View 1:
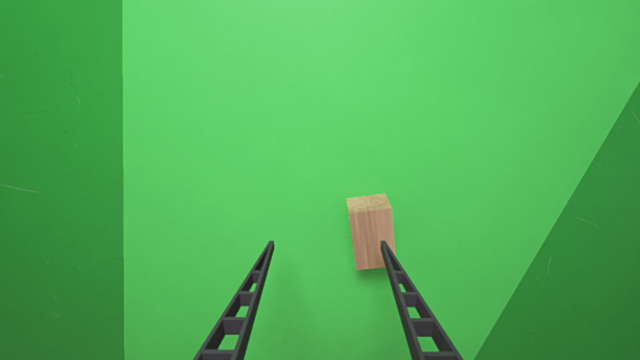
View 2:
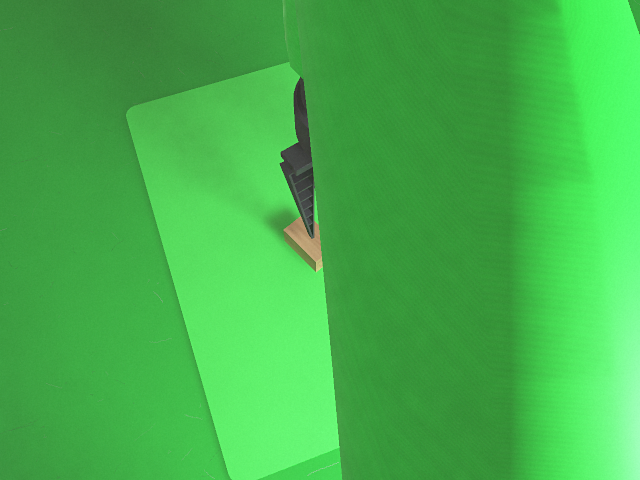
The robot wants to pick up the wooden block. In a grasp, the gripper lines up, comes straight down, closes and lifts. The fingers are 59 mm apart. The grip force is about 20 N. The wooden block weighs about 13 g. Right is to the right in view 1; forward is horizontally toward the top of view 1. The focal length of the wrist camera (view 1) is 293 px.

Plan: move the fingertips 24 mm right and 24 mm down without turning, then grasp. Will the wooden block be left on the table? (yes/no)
no

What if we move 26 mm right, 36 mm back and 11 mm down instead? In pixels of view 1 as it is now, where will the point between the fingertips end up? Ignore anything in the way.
[367, 284]

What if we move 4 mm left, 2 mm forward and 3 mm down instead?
[320, 238]

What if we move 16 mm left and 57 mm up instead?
[284, 329]

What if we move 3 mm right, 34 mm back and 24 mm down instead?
[331, 267]

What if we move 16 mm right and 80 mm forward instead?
[363, 95]

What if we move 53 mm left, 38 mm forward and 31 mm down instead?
[241, 162]
